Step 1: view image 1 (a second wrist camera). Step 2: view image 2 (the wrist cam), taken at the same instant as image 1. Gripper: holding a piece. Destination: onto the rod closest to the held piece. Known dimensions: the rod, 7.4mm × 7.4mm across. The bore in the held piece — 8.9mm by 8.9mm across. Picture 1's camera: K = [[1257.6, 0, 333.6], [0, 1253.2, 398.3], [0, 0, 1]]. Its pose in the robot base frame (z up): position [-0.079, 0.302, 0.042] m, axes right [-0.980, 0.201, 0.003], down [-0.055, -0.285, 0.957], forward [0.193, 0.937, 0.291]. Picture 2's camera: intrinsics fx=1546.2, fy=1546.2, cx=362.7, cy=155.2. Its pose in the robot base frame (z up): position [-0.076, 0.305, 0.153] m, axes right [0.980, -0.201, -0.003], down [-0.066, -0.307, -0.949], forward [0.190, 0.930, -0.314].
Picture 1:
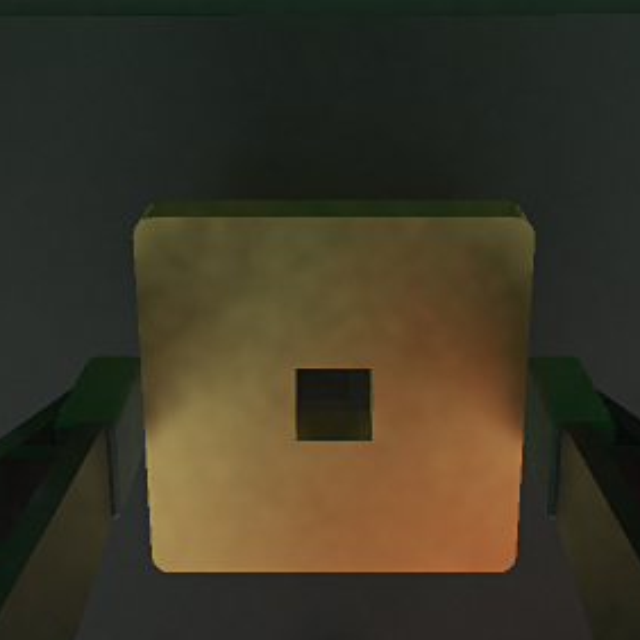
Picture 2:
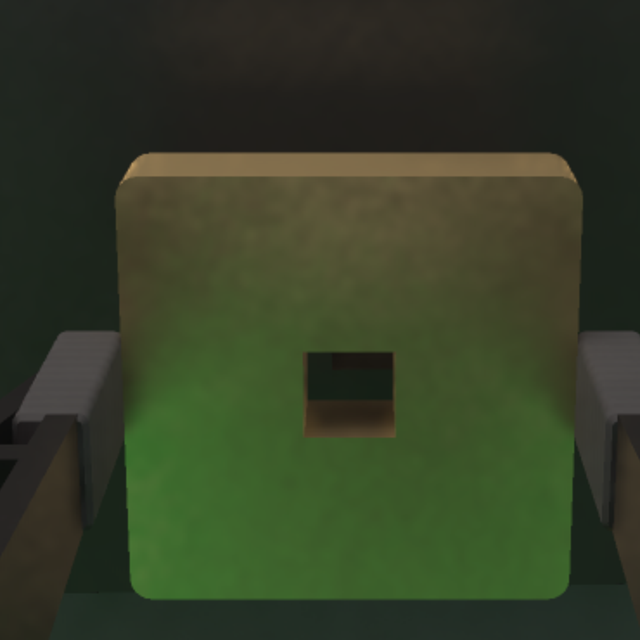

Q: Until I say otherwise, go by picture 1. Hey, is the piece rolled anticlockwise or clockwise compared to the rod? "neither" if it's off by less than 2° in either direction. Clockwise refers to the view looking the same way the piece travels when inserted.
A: neither
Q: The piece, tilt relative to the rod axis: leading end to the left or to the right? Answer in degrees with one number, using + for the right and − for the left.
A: -2
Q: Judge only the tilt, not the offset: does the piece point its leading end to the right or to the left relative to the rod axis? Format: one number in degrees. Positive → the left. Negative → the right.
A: +2
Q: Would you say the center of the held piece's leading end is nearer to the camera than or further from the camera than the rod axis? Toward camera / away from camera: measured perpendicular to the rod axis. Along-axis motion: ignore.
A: nearer
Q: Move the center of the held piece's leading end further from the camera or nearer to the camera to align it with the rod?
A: further
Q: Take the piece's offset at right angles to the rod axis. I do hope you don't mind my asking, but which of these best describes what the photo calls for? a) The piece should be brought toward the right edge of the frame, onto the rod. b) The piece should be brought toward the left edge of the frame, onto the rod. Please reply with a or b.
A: b
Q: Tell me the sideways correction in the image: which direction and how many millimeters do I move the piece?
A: Left, 1.8 mm
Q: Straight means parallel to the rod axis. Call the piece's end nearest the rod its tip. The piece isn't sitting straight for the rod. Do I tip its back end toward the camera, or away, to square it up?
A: Toward
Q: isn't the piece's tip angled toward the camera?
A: yes
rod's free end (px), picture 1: (320, 371)
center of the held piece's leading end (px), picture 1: (334, 377)
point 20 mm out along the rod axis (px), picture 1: (314, 419)
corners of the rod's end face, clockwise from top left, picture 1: (290, 342), (350, 342), (350, 399), (291, 399)
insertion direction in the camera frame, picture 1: [0.02, -0.29, 0.96]
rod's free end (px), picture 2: (366, 337)
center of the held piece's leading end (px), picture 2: (350, 359)
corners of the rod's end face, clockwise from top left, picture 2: (331, 305), (402, 304), (402, 368), (331, 369)
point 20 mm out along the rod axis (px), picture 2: (372, 429)
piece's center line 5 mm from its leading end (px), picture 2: (349, 378)
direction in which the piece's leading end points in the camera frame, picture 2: [0.00, -0.24, 0.97]
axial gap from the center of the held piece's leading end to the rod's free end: 4.4 mm
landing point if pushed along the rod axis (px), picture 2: (349, 341)
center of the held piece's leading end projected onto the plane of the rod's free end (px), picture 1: (334, 367)
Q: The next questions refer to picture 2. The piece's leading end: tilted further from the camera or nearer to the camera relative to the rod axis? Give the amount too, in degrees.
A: further, 4°
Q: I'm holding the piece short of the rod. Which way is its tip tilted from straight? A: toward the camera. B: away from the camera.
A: B
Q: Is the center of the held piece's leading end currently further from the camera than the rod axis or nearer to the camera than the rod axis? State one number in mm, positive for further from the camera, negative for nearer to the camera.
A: +0.4
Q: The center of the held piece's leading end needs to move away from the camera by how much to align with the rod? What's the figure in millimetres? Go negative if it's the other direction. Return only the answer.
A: -0.4
